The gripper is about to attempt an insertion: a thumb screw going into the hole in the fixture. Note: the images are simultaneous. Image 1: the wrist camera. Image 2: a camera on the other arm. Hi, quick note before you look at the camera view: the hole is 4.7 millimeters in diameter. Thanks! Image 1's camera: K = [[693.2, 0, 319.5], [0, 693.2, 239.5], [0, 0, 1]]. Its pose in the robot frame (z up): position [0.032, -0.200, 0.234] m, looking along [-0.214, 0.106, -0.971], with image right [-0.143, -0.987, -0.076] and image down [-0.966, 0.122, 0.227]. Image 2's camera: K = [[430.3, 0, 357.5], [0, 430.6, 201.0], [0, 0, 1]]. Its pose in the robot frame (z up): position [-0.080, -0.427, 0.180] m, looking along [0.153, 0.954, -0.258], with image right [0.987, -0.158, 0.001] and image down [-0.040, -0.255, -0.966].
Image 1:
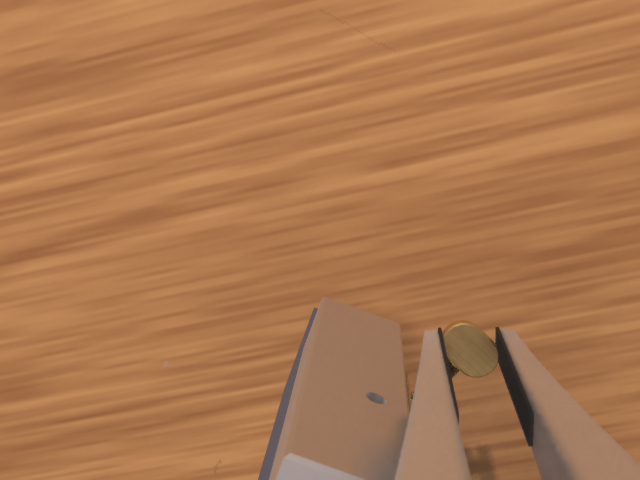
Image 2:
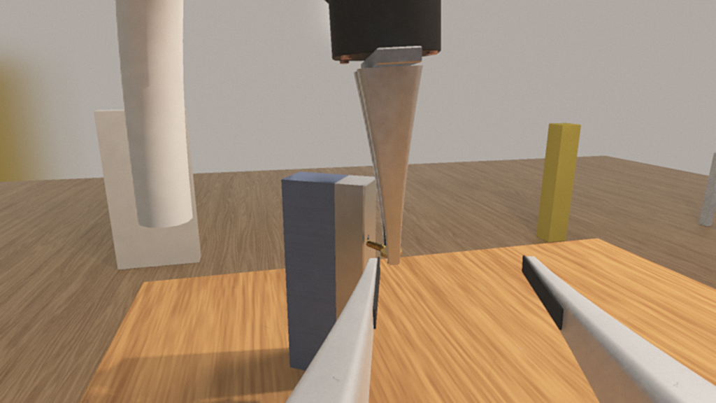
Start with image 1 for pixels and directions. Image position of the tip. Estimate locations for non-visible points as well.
[414, 401]

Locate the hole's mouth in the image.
[375, 398]

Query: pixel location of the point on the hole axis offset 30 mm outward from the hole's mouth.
[425, 274]

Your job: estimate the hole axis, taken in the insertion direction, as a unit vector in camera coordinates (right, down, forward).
[-0.33, 0.91, 0.24]

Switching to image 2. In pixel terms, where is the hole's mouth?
[368, 238]

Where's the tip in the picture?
[368, 243]

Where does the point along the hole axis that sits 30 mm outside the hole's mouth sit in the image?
[418, 244]

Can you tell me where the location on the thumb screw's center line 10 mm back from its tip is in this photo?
[381, 248]

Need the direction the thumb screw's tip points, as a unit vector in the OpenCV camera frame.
[-0.74, -0.23, 0.63]

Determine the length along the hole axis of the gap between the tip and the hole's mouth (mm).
2.5 mm

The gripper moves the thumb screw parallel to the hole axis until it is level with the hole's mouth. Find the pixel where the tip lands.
[364, 242]

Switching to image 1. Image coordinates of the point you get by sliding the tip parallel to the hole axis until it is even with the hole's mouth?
[410, 411]

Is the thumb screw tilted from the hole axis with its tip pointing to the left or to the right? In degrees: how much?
left, 22°

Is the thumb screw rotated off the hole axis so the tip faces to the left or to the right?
left

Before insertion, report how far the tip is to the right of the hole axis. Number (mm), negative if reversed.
8.0

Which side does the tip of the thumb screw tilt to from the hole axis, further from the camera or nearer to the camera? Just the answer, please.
nearer

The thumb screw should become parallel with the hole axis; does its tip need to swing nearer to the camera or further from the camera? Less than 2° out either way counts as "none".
further
